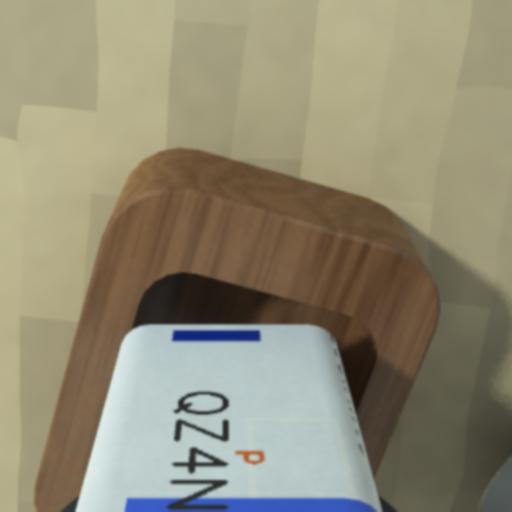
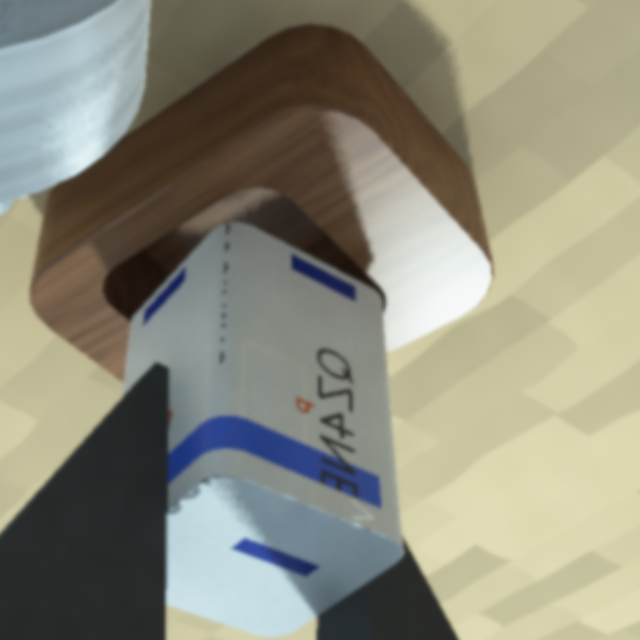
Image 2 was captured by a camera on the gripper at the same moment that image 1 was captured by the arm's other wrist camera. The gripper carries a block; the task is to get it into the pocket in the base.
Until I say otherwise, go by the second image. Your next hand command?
Twist the block 17 degrees clockwise, as seen from its tail end. Then guide it straight in.
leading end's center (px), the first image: [229, 420]
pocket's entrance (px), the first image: [236, 398]
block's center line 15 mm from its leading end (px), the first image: [229, 503]
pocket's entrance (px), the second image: [246, 297]
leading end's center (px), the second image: [255, 314]
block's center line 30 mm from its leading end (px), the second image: [251, 503]
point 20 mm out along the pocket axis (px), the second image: [246, 412]
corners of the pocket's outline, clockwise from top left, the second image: [84, 286], [264, 172], [403, 309], [230, 400]
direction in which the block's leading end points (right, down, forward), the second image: [0.00, -0.72, 0.69]
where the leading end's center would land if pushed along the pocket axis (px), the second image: [255, 297]
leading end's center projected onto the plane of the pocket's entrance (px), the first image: [229, 404]
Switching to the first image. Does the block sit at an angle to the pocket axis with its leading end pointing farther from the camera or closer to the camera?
farther
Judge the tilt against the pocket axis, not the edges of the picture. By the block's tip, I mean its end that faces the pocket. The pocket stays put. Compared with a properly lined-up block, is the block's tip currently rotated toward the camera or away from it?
The tip is rotated 2° away from the camera.
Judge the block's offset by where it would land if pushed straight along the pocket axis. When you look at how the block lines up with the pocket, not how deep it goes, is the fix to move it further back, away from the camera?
No
